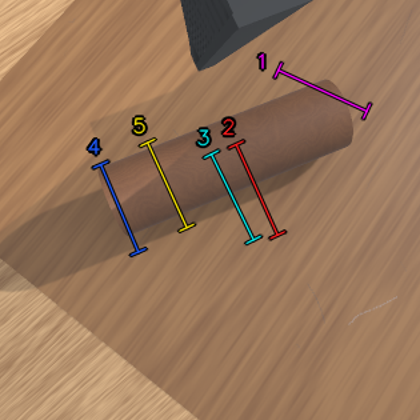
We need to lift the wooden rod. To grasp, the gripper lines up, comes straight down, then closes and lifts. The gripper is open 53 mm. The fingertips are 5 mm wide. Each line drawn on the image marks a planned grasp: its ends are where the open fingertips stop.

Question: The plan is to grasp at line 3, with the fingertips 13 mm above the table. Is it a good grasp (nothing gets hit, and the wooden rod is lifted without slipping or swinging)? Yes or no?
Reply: No
